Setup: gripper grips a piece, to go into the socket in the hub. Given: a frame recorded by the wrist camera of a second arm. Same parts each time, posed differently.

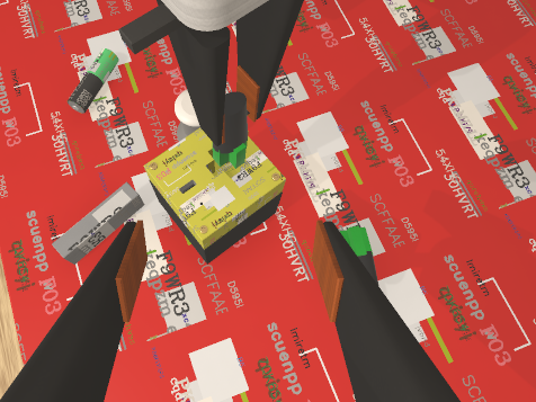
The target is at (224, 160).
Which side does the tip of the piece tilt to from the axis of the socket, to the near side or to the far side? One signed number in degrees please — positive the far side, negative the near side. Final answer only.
0
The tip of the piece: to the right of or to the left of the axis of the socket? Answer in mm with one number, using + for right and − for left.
3.7
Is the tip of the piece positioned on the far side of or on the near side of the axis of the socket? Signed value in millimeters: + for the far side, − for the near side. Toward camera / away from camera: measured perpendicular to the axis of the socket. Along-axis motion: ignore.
2.8
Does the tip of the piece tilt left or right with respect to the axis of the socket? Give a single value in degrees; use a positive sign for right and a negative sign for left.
0
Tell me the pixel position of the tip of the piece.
(229, 154)
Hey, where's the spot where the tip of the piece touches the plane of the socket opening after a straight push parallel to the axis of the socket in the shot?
(229, 157)
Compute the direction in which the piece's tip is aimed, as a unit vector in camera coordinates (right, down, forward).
[-0.01, 0.30, 0.95]

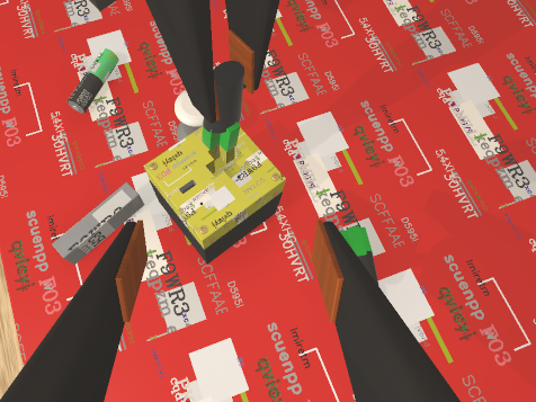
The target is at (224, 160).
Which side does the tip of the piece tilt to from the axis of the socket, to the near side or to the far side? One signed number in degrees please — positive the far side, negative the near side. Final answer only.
-2
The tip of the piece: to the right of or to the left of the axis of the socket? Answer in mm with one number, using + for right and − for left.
-3.0
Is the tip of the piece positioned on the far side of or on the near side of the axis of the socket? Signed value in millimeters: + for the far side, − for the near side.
3.5
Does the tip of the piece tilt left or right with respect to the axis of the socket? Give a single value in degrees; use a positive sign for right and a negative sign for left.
-5
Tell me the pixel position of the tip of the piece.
(219, 137)
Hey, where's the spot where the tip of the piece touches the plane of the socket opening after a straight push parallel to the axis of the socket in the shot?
(220, 156)
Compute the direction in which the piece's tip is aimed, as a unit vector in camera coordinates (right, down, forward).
[-0.09, 0.33, 0.94]

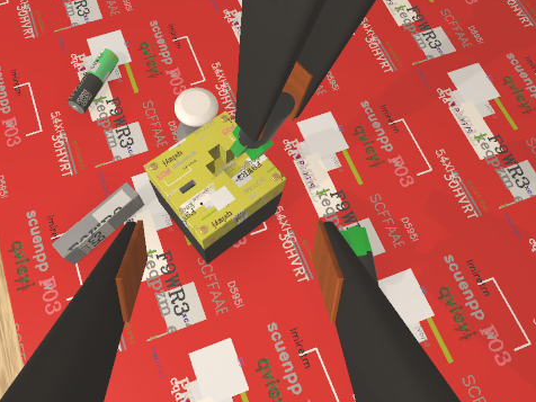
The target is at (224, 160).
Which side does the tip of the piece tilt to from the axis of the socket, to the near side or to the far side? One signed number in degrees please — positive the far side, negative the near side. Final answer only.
8
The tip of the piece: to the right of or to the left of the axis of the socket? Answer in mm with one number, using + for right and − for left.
14.7
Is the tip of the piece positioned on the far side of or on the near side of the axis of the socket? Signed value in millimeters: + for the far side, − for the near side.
2.9
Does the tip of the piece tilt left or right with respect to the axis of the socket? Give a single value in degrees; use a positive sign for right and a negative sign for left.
-14
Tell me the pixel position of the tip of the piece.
(246, 144)
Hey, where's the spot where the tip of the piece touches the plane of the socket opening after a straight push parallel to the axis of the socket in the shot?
(245, 157)
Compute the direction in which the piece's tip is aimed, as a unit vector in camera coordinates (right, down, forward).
[-0.25, 0.15, 0.96]

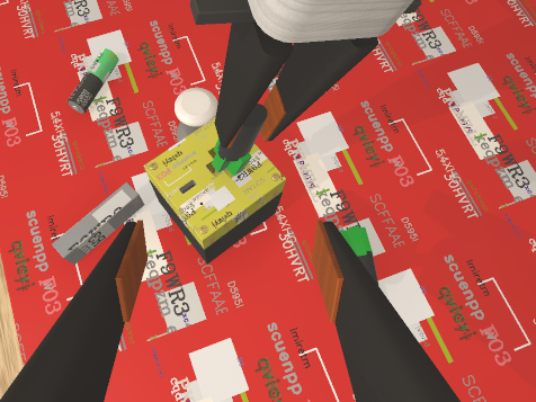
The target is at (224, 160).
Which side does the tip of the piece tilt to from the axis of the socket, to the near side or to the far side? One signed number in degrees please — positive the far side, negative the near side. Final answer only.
1
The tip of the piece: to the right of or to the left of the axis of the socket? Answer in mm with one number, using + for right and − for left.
2.0
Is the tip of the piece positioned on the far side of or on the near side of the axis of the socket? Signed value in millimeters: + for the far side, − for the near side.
-2.9
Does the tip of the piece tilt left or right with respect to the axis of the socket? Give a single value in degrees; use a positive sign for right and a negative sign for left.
-13
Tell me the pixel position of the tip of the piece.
(227, 160)
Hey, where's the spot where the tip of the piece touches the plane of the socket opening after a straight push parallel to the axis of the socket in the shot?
(227, 164)
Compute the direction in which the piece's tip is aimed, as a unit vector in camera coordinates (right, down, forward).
[-0.23, 0.27, 0.93]

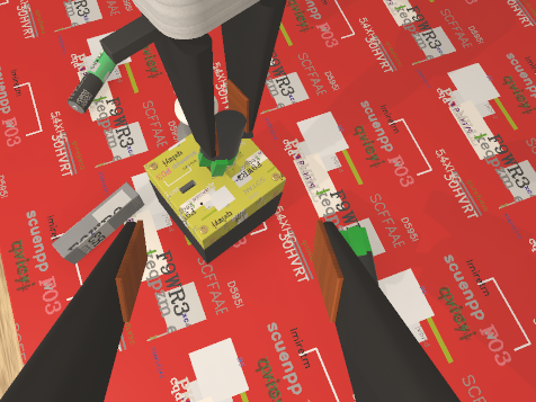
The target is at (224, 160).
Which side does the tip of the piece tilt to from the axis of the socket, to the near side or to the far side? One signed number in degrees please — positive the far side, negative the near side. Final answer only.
5
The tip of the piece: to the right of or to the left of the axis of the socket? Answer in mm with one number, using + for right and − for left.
-7.0
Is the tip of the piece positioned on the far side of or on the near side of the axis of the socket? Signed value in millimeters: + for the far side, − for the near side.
-1.1
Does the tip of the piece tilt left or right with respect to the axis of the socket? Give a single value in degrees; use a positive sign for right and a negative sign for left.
-9
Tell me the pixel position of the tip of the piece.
(215, 161)
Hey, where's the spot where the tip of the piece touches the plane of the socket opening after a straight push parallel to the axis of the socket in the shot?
(215, 162)
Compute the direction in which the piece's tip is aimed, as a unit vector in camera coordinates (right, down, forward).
[-0.17, 0.22, 0.96]

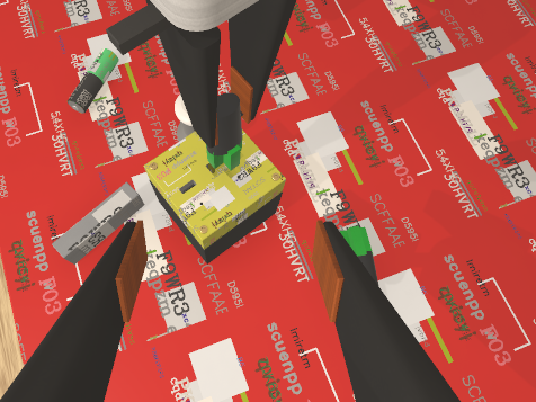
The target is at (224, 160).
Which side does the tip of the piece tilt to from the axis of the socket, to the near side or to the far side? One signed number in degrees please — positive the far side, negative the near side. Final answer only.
0
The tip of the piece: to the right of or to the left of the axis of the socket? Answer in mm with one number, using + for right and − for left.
0.0
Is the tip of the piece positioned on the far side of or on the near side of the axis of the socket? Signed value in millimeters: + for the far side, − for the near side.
0.0
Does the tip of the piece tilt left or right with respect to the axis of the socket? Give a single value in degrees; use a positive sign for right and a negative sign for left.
0
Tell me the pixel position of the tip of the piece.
(224, 156)
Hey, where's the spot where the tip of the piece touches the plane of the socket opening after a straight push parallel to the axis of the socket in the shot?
(224, 160)
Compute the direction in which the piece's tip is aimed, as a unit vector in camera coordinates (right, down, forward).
[0.00, 0.30, 0.95]

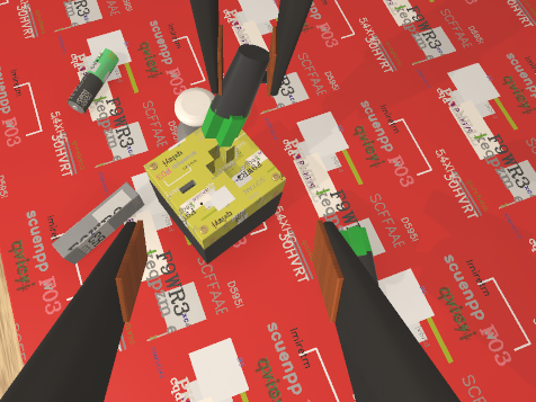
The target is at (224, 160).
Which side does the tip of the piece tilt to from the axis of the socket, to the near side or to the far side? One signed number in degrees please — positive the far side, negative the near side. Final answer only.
-17
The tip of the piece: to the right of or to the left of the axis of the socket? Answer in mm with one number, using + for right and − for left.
-3.4
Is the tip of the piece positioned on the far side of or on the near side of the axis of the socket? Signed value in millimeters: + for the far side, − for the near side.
4.7
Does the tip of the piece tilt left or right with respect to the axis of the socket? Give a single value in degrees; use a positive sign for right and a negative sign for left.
-20
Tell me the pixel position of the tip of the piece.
(219, 134)
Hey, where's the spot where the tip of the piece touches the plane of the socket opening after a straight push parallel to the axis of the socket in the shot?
(219, 155)
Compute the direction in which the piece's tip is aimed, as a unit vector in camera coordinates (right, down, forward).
[-0.33, 0.54, 0.77]

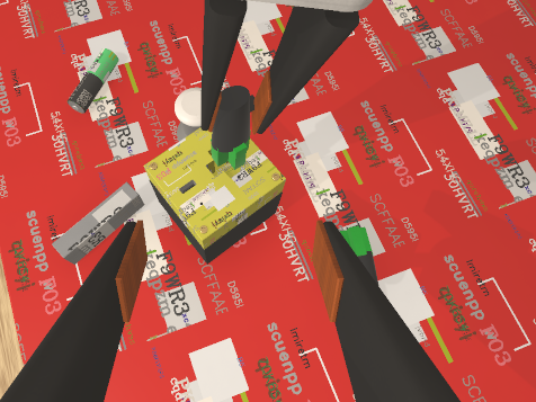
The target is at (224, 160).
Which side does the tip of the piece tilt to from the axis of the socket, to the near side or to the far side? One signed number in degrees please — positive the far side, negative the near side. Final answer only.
-1
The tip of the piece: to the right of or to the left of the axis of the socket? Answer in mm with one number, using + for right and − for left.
3.6
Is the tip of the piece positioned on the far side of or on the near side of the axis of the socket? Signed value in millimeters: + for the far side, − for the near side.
-5.5
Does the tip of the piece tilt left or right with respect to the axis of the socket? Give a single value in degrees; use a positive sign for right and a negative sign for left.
-1
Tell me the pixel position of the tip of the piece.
(230, 154)
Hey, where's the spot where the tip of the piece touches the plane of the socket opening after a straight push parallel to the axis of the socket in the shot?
(229, 167)
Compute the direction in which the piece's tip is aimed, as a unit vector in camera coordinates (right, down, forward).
[-0.02, 0.31, 0.95]
